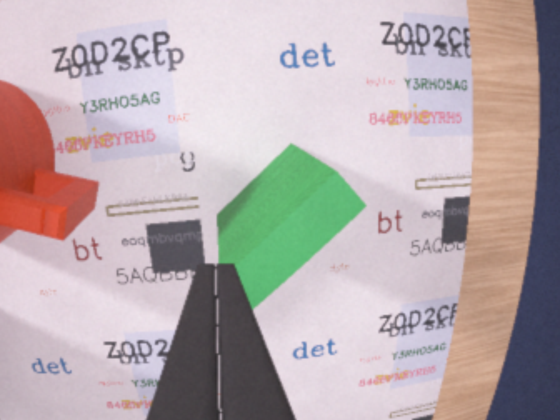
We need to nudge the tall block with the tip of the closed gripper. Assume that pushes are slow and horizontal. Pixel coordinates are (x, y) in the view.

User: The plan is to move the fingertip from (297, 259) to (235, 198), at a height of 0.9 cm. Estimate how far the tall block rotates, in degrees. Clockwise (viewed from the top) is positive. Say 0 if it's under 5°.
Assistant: 48
